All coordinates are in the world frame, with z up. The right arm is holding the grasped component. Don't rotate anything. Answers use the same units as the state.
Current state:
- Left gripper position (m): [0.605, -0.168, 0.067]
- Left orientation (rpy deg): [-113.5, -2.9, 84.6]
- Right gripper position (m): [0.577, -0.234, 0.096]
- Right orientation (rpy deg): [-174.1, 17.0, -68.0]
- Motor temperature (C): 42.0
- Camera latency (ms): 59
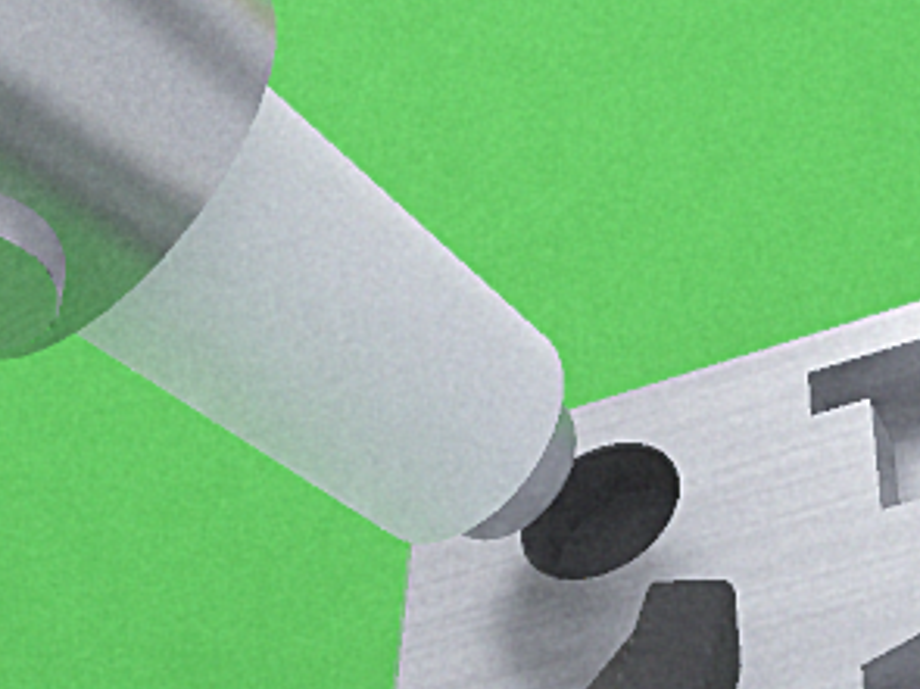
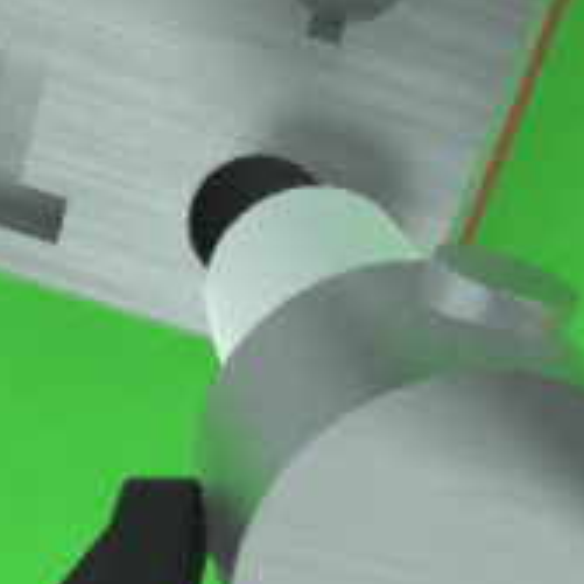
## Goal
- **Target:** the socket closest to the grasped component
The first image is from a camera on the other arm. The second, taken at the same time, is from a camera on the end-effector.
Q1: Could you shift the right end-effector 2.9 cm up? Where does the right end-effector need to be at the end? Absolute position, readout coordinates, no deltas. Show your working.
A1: Now at [0.577, -0.234, 0.096]
Move by [0.000, 0.000, 0.029]
x: 0.577 + 0.000 = 0.577
y: -0.234 + 0.000 = -0.234
z: 0.096 + 0.029 = 0.125
Answer: [0.577, -0.234, 0.125]
